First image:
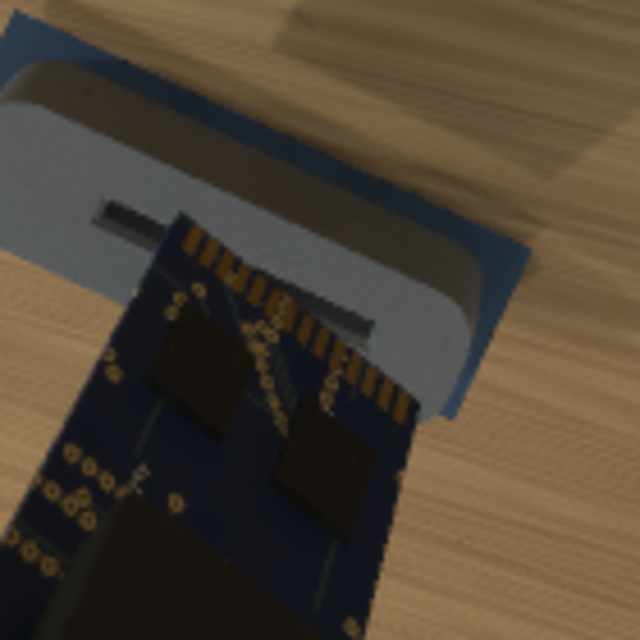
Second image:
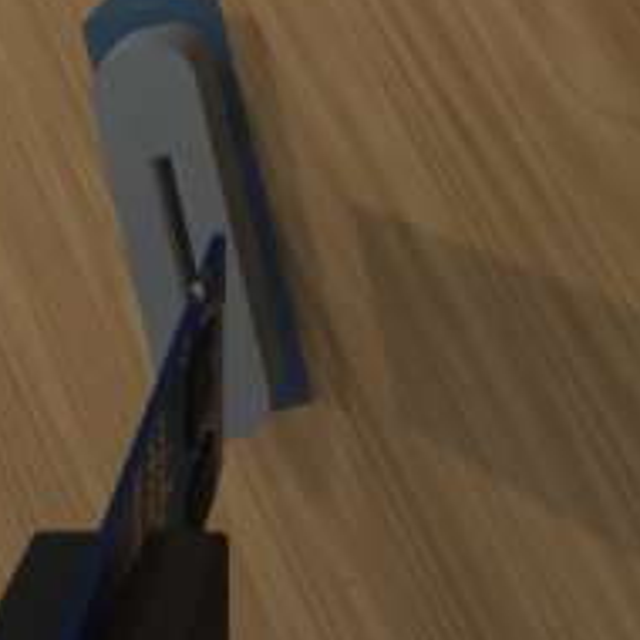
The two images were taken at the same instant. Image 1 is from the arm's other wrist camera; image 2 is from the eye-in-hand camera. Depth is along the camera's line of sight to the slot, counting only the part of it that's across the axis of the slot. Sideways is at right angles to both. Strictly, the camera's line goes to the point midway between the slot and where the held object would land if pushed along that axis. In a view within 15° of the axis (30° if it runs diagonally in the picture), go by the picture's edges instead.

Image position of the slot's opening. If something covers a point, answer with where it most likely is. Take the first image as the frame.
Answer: x=236, y=274
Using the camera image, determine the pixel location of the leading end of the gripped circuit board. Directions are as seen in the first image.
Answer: x=296, y=311
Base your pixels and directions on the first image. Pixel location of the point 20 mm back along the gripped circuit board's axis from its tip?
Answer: x=232, y=481
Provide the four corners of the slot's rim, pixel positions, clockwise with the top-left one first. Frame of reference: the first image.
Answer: x=106, y=203, x=374, y=327, x=366, y=344, x=98, y=220
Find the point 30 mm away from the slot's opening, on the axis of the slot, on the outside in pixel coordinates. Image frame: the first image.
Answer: x=110, y=548
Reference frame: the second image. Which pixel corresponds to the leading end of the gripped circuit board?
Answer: x=218, y=347
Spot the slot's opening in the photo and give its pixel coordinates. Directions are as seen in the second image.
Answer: x=186, y=266
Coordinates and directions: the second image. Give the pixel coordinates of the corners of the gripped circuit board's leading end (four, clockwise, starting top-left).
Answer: x=213, y=233, x=225, y=232, x=224, y=461, x=212, y=462
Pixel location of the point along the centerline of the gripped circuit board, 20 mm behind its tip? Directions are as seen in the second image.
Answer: x=176, y=478
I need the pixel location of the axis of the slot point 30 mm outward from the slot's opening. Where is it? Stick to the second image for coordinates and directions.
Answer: x=94, y=451
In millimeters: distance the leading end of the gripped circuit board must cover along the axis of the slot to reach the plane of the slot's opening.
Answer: 8 mm
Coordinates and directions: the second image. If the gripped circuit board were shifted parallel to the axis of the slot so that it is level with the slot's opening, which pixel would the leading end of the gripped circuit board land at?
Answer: x=236, y=305
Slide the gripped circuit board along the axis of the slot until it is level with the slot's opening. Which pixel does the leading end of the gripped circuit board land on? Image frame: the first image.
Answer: x=319, y=253
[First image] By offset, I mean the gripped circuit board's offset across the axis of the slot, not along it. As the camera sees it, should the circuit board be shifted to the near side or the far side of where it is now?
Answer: the far side
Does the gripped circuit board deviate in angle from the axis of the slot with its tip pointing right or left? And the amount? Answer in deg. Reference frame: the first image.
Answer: left, 0.3 deg
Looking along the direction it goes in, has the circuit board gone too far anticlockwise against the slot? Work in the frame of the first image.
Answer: No
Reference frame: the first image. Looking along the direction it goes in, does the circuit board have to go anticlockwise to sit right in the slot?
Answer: Yes
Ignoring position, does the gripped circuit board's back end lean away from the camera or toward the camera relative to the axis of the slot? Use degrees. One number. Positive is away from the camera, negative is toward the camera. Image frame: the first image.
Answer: -4.3
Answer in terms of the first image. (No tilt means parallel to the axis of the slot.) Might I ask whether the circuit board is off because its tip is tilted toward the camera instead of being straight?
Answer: No
